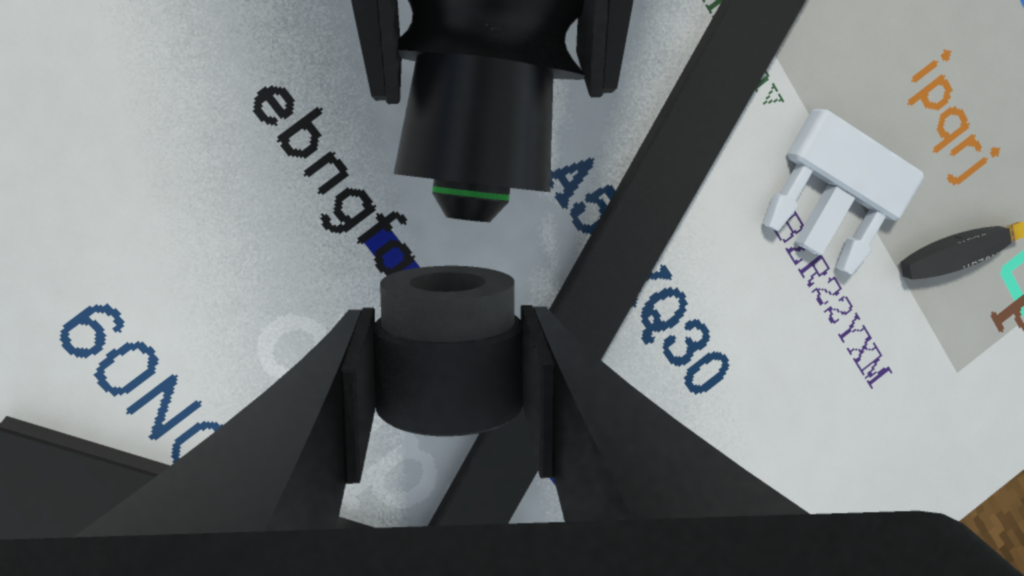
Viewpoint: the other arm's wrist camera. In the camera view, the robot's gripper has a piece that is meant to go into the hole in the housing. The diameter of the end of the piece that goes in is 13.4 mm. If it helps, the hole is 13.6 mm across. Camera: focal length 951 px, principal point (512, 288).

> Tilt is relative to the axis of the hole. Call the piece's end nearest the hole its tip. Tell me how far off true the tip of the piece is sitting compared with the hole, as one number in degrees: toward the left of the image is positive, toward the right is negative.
7°
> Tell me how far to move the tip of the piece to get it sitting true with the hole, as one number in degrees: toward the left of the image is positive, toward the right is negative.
-7°
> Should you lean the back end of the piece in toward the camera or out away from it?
toward
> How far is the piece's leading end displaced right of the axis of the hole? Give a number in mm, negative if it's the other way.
3.7
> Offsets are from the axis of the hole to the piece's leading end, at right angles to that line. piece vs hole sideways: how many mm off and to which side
3.7 mm, right
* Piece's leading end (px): (468, 219)
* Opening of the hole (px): (447, 281)
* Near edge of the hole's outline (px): (447, 291)
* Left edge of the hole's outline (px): (409, 282)
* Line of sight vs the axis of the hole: 75°
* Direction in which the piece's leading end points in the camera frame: [-0.11, 0.99, 0.11]
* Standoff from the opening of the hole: 11.1 mm
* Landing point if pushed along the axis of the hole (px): (468, 281)
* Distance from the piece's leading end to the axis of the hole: 3.7 mm
